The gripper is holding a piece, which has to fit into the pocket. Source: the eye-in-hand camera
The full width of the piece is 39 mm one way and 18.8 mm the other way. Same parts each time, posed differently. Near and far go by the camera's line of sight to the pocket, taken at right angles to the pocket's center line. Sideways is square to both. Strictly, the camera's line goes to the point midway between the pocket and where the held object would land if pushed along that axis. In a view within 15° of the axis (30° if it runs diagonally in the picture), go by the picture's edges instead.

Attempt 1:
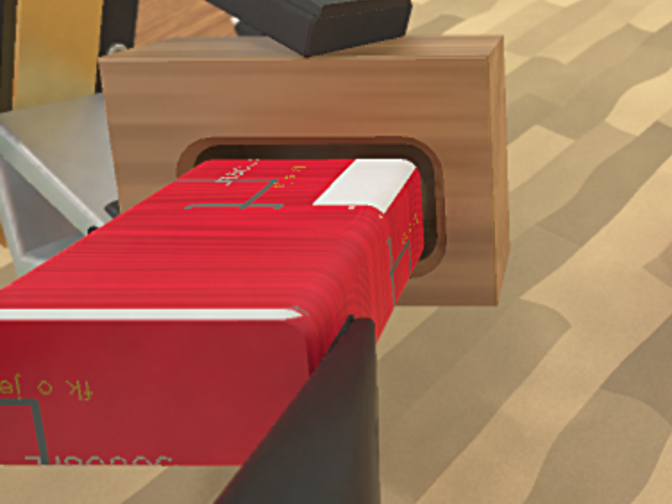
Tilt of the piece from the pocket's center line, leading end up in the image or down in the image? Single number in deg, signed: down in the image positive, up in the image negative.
0
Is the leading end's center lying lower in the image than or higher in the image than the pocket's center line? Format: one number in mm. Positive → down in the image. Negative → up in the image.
0.0
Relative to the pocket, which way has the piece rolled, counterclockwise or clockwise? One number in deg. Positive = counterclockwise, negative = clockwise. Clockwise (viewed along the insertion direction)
0
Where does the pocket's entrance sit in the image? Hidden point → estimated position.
[312, 209]
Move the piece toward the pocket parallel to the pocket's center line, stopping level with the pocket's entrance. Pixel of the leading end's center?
[312, 209]
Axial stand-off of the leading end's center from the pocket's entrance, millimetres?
0.2 mm

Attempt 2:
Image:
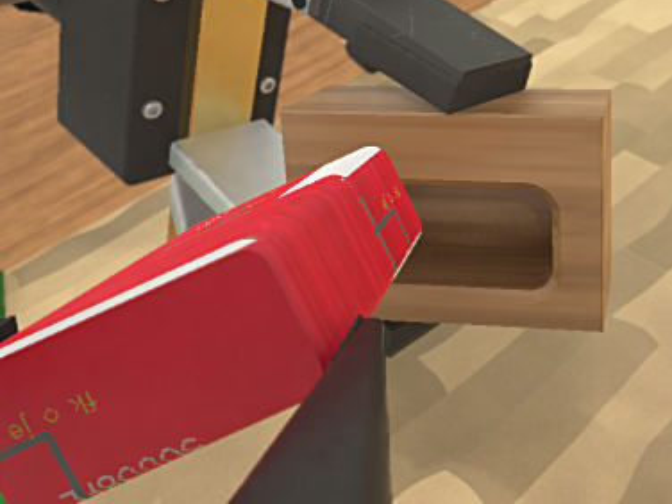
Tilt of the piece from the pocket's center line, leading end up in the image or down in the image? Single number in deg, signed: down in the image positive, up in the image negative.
+6
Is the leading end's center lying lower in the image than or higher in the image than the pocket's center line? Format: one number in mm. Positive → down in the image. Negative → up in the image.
-10.7
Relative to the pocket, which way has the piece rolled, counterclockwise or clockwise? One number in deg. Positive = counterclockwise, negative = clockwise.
+24
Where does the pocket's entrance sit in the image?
[448, 241]
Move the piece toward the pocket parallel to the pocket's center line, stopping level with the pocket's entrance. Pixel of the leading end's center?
[357, 188]
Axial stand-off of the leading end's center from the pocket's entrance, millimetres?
22.4 mm

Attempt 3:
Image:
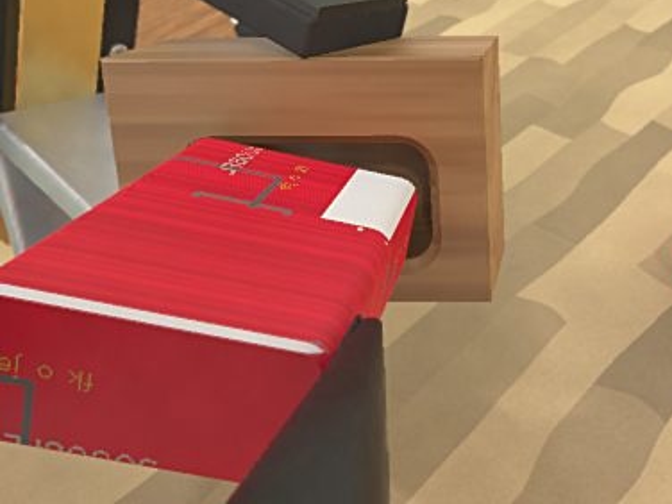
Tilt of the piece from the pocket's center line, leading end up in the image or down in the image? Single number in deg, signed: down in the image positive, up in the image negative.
-1
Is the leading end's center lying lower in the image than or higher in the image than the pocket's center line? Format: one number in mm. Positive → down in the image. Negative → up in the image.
-1.1
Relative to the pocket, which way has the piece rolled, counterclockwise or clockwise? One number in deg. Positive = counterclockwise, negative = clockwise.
-14
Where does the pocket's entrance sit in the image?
[310, 206]
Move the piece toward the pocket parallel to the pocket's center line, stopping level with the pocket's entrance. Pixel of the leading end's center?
[306, 200]
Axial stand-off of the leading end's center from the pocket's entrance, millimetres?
2.8 mm

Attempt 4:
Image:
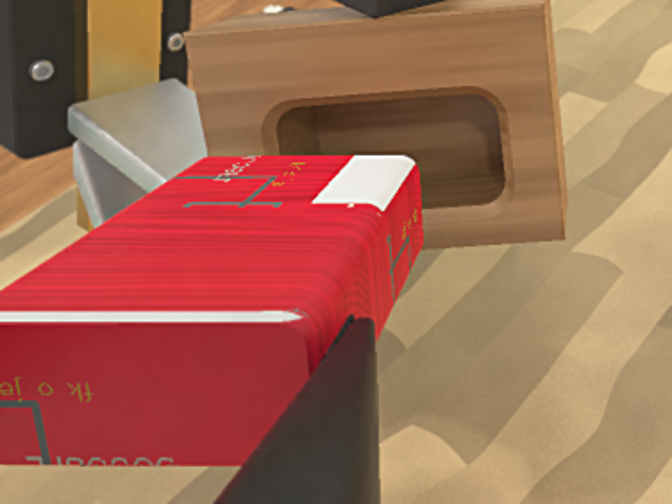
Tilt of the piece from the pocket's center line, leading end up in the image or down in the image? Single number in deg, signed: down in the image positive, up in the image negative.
0
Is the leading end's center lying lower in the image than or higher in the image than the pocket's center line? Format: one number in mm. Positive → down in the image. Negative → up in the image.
+4.2
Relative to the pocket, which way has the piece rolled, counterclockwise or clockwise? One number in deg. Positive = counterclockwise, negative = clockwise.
-4
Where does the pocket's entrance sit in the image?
[388, 160]
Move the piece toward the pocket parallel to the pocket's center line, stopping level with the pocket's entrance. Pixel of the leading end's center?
[333, 181]
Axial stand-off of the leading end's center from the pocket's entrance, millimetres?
11.6 mm

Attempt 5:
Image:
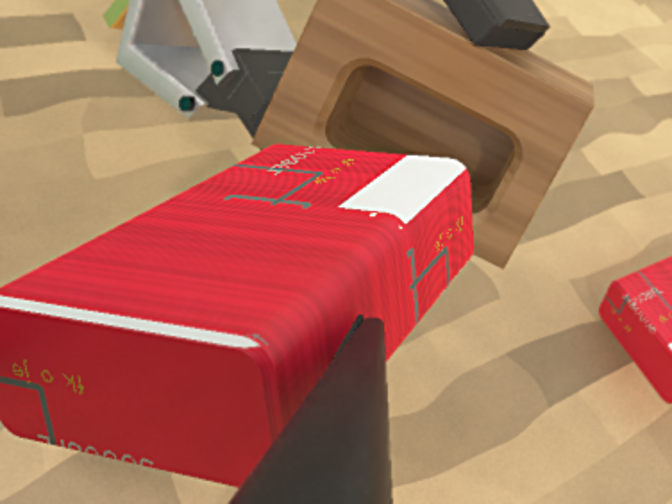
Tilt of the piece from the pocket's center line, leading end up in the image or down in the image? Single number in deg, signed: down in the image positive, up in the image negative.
-3
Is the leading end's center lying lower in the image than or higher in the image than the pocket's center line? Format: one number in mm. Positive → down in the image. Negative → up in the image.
-3.1
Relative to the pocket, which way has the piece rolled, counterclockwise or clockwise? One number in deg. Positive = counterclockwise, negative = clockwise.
+29
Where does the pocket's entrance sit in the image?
[418, 143]
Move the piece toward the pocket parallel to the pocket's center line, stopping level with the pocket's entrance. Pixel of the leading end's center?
[423, 130]
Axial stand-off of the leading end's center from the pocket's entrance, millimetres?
43.4 mm

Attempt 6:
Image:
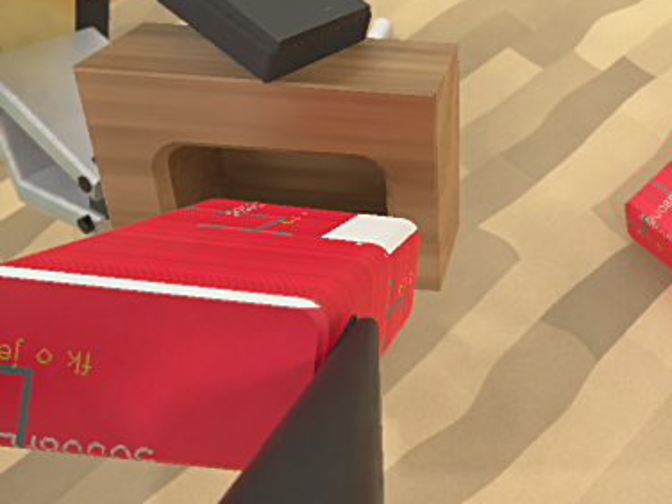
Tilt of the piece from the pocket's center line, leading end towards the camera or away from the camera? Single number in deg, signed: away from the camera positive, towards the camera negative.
+23
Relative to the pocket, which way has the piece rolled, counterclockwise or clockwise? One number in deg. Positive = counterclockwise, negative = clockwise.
-2
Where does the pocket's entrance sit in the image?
[276, 206]
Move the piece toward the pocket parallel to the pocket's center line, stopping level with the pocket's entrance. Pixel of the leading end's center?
[335, 208]
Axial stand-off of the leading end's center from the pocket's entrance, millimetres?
15.9 mm

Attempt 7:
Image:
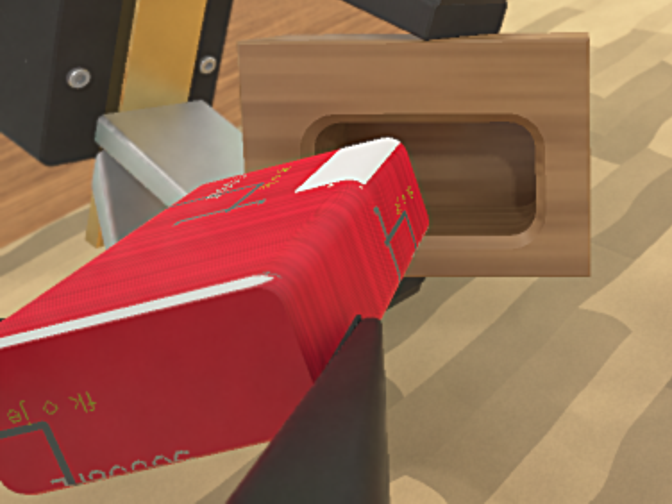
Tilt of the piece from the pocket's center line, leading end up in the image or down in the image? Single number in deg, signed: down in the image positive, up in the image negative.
-6
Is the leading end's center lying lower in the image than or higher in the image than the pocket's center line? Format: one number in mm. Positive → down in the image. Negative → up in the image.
+1.9
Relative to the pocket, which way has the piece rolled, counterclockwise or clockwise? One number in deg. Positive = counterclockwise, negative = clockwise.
+14
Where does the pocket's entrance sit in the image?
[423, 182]
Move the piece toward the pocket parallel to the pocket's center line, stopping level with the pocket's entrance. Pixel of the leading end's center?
[335, 191]
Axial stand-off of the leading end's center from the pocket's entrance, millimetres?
11.8 mm

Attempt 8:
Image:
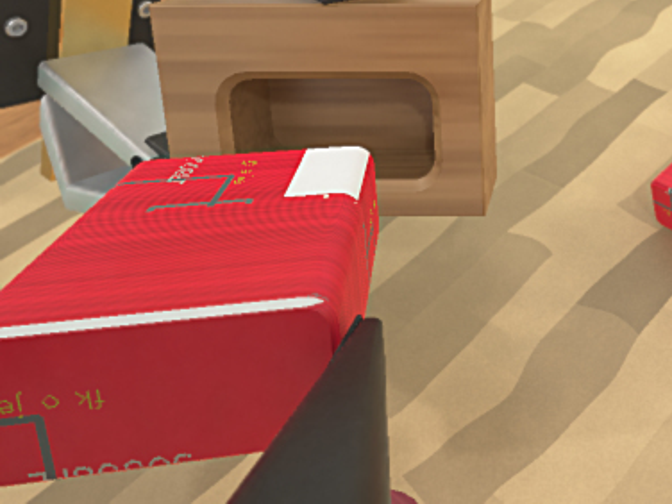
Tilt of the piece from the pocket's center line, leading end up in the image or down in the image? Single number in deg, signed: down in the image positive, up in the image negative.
-1
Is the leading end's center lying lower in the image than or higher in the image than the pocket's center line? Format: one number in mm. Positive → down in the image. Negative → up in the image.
+3.8
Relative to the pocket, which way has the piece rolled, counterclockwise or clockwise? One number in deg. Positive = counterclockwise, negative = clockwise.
0
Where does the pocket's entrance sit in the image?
[329, 133]
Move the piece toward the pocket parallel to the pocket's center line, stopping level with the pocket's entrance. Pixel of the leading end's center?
[315, 150]
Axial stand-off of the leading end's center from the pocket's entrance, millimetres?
27.1 mm
